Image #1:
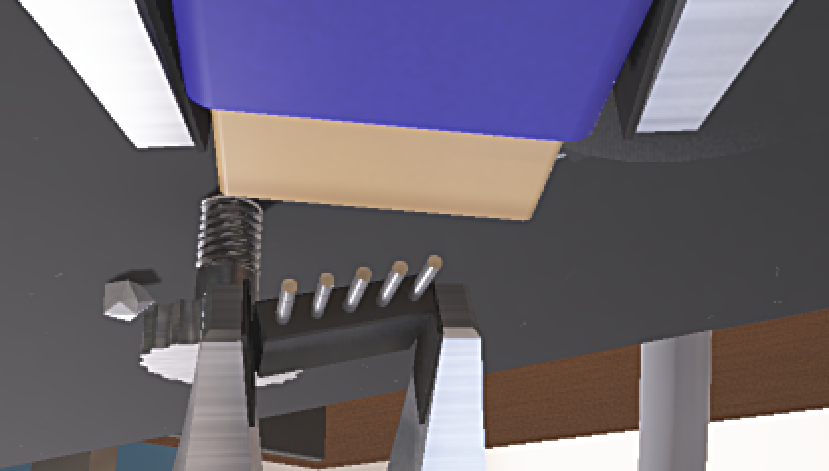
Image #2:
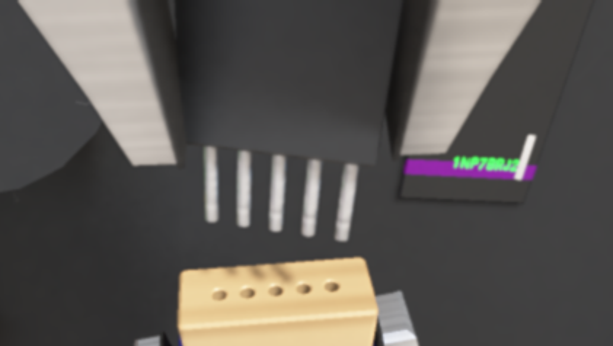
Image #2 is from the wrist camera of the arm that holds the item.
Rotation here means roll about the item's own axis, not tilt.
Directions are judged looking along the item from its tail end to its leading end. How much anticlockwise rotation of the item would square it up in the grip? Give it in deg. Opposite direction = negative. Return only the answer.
+12

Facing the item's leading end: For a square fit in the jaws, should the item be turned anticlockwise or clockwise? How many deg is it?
Clockwise, 12°

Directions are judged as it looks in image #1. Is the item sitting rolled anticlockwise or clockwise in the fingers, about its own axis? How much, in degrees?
Anticlockwise, 12°

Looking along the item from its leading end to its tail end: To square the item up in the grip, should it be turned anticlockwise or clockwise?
Clockwise
